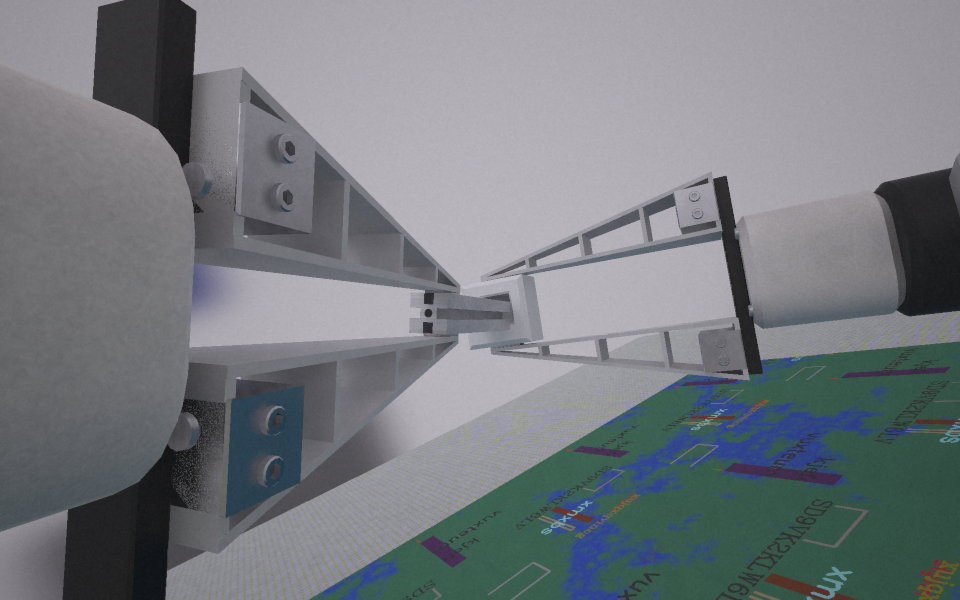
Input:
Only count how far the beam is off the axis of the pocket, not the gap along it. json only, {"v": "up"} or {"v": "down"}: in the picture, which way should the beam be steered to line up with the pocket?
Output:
{"v": "up"}
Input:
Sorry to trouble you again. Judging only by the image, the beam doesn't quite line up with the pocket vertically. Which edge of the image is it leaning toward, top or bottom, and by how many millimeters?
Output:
Bottom, 3.0 mm
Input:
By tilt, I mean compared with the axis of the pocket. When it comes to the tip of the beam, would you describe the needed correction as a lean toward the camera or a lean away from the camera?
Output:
Toward
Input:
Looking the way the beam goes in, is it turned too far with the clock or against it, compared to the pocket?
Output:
With it
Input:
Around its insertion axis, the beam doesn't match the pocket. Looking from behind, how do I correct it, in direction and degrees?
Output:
Counter-clockwise by 11°
